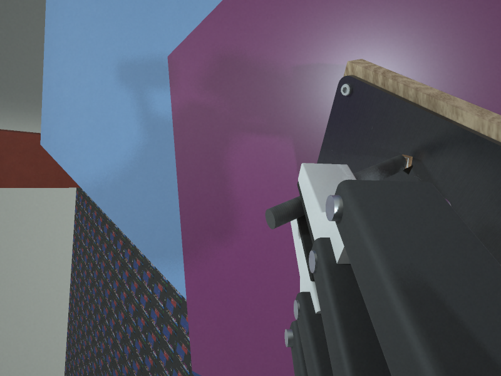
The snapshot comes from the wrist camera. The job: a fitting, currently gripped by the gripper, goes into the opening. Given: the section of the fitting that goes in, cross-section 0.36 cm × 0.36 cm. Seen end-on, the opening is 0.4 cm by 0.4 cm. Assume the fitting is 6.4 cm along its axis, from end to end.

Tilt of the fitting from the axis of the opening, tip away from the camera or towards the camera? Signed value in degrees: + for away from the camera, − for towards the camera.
0

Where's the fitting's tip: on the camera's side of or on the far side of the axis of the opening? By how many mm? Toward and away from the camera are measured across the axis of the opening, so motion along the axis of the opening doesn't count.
4 mm to the camera's side

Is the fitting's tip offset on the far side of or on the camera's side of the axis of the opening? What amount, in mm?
4 mm to the camera's side

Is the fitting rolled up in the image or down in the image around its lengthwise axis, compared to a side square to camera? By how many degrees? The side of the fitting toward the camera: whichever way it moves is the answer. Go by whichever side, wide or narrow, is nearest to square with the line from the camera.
Unclear from this view: probably between 17° down and 45° down. A closer look or another angle would help.

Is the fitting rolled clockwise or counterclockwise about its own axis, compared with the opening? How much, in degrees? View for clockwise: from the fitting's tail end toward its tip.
Can't tell exactly from this view: somewhere between 7° counterclockwise and 35° counterclockwise. A closer look or another angle would help.

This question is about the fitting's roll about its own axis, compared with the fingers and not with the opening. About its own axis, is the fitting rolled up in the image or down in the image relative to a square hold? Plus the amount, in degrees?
Can't tell exactly from this view: probably between 27° up and 2° down. A closer look or another angle would help.

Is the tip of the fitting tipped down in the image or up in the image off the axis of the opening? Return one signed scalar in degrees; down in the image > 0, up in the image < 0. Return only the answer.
0

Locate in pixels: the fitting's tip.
(409, 158)

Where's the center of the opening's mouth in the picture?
(405, 167)

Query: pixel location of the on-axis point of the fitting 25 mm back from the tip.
(364, 178)

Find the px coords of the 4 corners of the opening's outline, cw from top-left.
(403, 160), (412, 166), (408, 174), (399, 168)

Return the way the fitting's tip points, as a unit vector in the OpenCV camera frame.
[0.84, -0.30, 0.45]

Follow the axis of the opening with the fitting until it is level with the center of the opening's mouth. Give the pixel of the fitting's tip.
(412, 157)

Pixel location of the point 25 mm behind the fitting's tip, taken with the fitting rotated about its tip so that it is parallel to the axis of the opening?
(364, 178)
